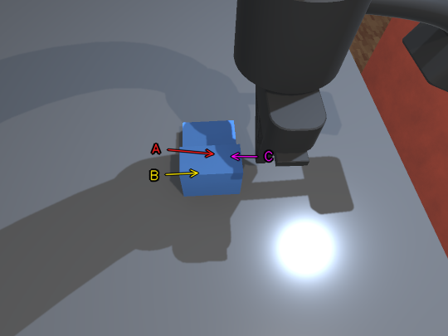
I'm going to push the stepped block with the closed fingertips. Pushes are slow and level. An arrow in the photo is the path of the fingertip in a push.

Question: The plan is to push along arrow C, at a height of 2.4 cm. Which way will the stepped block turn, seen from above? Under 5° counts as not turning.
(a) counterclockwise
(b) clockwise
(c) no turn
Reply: c
